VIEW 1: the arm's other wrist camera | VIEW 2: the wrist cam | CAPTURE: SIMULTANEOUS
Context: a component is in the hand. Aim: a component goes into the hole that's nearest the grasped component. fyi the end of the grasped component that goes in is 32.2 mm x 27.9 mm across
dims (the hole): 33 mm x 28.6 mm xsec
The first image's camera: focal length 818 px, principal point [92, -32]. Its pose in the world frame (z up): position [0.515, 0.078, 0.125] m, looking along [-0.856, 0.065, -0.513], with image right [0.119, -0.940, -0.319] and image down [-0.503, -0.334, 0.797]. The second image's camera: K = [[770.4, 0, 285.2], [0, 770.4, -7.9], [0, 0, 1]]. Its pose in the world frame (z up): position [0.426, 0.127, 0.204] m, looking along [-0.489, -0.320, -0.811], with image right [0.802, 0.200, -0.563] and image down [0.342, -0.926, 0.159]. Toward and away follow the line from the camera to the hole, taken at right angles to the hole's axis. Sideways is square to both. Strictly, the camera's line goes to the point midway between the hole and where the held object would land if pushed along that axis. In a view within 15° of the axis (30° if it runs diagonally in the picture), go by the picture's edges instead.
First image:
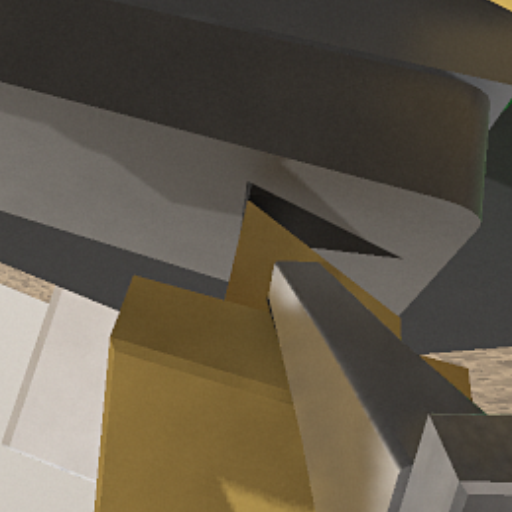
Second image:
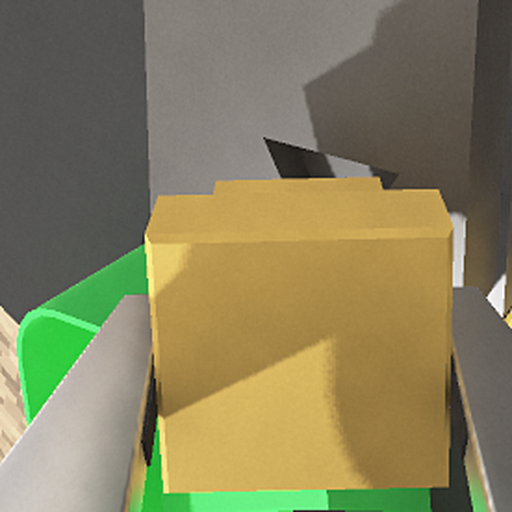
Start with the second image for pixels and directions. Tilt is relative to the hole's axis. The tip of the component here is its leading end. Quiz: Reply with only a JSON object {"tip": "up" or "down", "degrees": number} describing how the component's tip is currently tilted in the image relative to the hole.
{"tip": "up", "degrees": 24}

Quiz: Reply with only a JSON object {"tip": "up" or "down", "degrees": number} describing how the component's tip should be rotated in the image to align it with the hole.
{"tip": "down", "degrees": 24}

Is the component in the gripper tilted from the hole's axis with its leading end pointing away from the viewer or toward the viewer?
Away

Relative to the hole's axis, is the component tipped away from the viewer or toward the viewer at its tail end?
Toward

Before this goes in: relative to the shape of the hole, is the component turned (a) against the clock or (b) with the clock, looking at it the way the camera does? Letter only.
a

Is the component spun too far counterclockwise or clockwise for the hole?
Counterclockwise

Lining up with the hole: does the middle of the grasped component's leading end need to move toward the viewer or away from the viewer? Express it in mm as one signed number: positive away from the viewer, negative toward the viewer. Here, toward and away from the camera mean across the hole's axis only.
-1
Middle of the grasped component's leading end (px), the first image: [288, 287]
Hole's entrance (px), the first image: [294, 227]
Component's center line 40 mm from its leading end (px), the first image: [260, 499]
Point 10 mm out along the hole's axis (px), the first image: [283, 282]
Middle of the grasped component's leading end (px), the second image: [298, 222]
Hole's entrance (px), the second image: [326, 197]
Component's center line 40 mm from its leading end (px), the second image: [302, 357]
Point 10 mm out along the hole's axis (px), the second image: [300, 215]
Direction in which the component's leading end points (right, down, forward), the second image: [0.00, -0.21, 0.98]
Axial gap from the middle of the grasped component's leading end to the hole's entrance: 11 mm
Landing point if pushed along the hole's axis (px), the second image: [326, 201]
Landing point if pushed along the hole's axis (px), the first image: [300, 229]
